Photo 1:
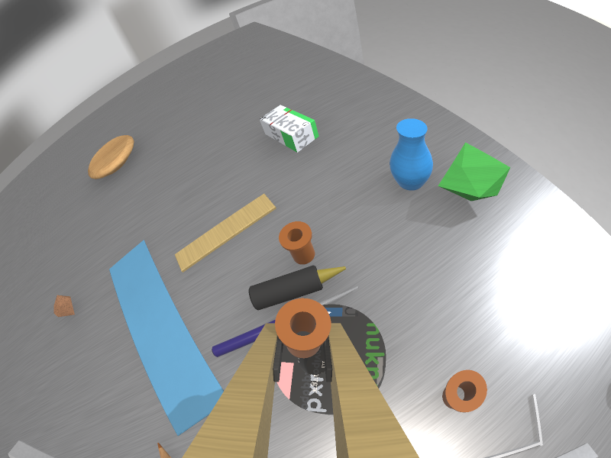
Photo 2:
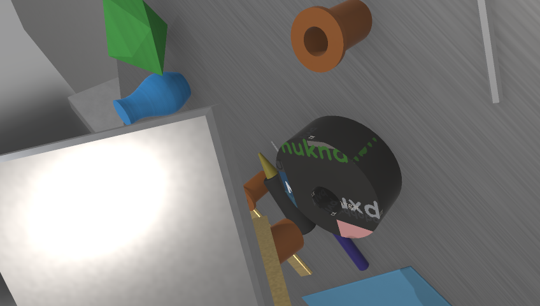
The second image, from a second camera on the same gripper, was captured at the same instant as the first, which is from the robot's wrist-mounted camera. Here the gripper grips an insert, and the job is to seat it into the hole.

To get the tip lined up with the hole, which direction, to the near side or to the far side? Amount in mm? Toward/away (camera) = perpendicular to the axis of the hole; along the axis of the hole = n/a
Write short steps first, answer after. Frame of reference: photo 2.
Photo 2: tip at (291, 234), hole at (326, 201)
Photo 1: tip at (303, 341), hole at (314, 358)
Let g be the gap along the axis, d the offset away from photo 2's camera, and s the offset to the right in photo 2
s ≈ -1.6 mm
In photo 2 it looks 21.6 mm out along the axis: 0.82 g + 0.57 d = 21.6
In photo 1 it looks 8.9 mm out along the axis: 0.28 g + 0.96 d + 0.01 s = 8.9
Solving: g = 24.9 mm, d = 2.0 mm
=> near side, 2.0 mm

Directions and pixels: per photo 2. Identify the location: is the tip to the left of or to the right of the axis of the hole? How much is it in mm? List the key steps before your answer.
Tip at (291, 234), hole at (326, 201)
Gap along the axis ≈ 24.9 mm
Pushed straight in, it lands at (322, 200)
Its miss has a component of 3.2 px left
Scale that way ≈ 2.09 px/mm
Offset = 3.2 / 2.09 = 1.5 mm
=> left, 1.5 mm

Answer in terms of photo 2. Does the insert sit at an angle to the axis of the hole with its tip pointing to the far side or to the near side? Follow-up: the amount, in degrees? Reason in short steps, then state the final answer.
Tip at (291, 234)
10 mm back along its center line: (274, 245)
If it were straight, that would be at (276, 249)
The difference has a component of 1.2 px to the near side
At about 0.87 px/mm, that's 1.2 / 0.87 = 1.4 mm
Its rear end leans asin(1.4 / 10) = 8° that way, so its tip points to the far side
=> far side, 8°

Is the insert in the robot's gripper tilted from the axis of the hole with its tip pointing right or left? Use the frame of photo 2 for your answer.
right

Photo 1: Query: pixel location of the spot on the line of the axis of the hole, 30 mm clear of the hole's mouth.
(300, 344)

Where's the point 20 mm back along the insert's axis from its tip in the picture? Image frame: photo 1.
(303, 327)

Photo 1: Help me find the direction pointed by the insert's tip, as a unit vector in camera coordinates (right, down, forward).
[0.00, 0.59, 0.81]

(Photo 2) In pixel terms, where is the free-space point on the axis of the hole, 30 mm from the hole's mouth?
(287, 243)

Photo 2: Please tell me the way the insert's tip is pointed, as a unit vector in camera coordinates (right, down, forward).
[0.74, -0.31, 0.59]

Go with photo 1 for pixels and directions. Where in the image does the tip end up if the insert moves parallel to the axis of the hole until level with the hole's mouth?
(314, 353)
